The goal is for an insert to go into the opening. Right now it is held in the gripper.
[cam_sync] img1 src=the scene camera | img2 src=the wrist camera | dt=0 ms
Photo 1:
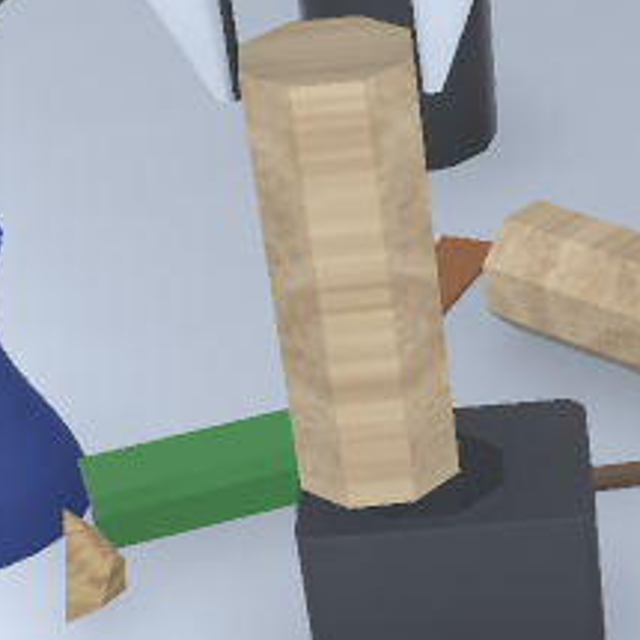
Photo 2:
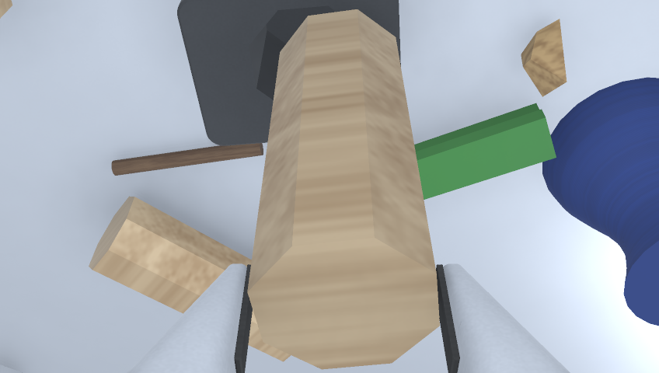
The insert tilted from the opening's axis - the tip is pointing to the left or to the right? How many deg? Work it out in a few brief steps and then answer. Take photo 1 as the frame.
Tip at (379, 463)
50 mm back along its center line: (355, 281)
If it were straight, that would be at (355, 281)
The difference has a component of 0.0 px to the right
At about 4.33 px/mm, that's 0.0 / 4.33 = 0.0 mm
Its tail end leans asin(0.0 / 50) = 0° that way
Answer: 0°
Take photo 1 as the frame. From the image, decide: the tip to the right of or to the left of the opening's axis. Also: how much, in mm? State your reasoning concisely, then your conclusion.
Tip at (379, 463), opening at (423, 473)
Gap along the axis ≈ 3.9 mm
Pushed straight in, it lands at (381, 476)
Its miss has a component of 42.6 px to the left
Scale that way ≈ 4.11 px/mm
Offset = 42.6 / 4.11 = 10.4 mm
Answer: left, 10.4 mm
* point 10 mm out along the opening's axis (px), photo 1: (419, 438)
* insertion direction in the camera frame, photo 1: [0.04, 0.84, 0.55]
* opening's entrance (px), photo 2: (309, 62)
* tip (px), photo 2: (340, 66)
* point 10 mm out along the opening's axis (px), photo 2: (309, 77)
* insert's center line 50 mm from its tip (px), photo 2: (342, 151)
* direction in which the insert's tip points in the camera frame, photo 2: [0.00, -0.61, 0.79]
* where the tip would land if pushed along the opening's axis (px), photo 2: (340, 60)
